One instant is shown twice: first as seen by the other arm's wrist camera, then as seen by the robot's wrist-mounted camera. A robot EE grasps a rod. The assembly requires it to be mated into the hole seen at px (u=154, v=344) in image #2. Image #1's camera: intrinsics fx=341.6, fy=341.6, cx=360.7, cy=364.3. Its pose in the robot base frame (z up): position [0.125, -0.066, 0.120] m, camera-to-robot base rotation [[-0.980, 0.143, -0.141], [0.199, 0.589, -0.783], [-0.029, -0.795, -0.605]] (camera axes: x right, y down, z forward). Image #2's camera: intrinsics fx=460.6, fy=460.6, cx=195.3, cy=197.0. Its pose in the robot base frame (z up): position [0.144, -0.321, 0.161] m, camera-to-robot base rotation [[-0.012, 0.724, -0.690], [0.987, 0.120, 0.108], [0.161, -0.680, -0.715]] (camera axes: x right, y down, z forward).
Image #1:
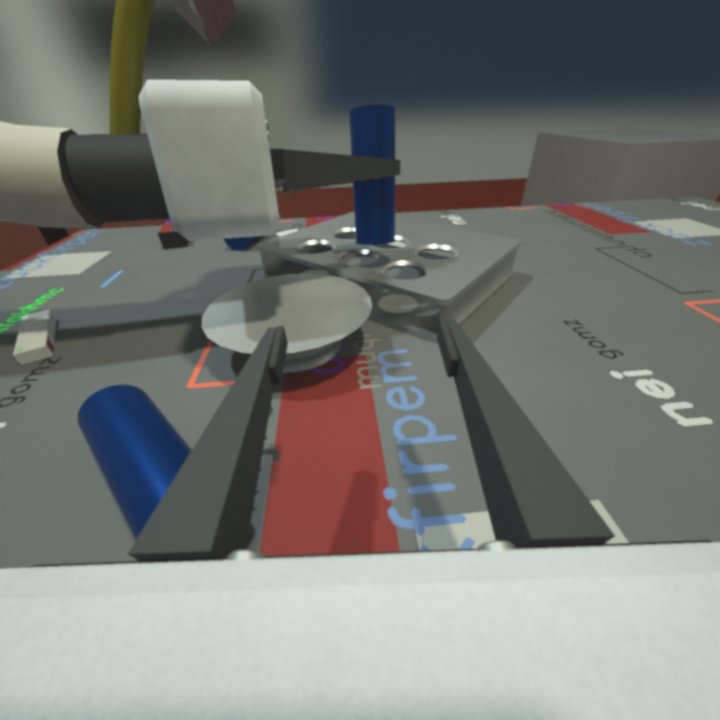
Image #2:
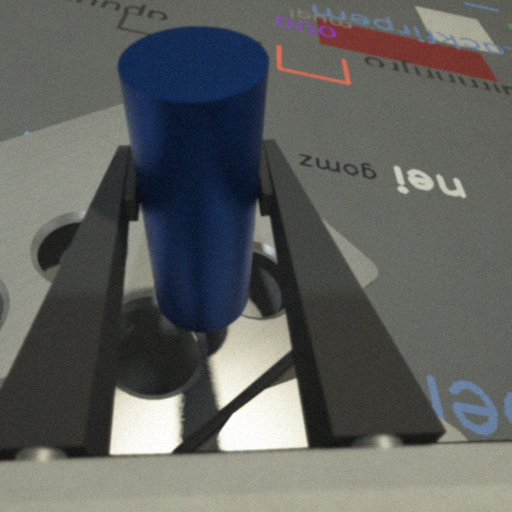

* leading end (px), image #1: [375, 242]
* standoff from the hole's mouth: 1.4 cm
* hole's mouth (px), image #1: [356, 257]
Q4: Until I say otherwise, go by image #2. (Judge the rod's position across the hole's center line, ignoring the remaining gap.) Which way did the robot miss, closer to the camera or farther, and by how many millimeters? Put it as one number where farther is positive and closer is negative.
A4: +14 mm
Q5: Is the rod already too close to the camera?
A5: No
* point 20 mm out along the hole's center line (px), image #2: [161, 310]
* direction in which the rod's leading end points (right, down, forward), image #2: [0.03, 0.70, 0.71]
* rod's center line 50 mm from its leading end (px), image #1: [373, 158]
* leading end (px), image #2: [202, 290]
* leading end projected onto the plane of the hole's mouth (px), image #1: [375, 261]
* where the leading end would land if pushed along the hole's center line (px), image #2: [195, 313]
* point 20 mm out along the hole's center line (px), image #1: [355, 229]
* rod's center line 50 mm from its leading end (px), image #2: [197, 163]
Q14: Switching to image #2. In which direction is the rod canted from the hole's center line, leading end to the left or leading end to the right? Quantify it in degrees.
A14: right, 11.2 degrees
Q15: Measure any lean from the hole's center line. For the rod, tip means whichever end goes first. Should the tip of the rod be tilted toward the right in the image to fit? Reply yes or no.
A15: no
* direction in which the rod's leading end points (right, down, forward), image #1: [0.05, 0.90, 0.44]
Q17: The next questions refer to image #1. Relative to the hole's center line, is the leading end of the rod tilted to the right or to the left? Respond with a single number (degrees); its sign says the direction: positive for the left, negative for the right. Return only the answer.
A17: -1.1
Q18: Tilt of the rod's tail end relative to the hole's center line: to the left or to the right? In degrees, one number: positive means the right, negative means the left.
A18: -1.1
